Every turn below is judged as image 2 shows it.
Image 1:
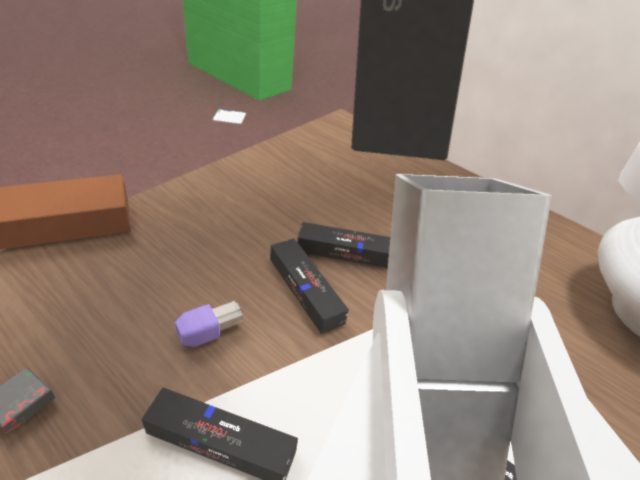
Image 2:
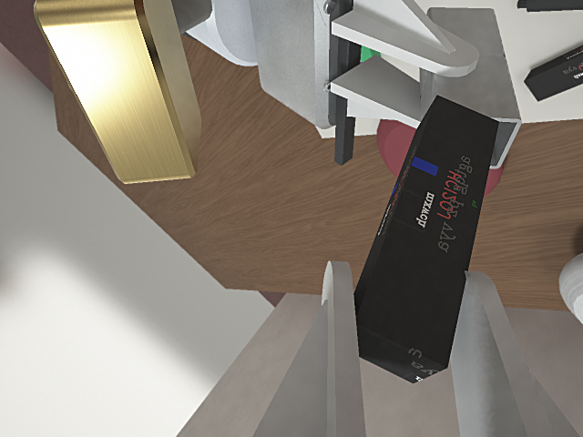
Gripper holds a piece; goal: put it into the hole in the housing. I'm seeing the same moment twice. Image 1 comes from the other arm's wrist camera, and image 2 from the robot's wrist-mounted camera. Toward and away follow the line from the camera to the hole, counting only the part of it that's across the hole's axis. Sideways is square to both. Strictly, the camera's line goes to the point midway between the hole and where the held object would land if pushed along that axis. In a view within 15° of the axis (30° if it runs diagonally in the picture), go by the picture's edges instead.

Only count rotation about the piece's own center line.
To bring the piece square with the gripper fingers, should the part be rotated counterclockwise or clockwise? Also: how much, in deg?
Counterclockwise, 6°
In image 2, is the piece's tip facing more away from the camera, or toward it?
Away
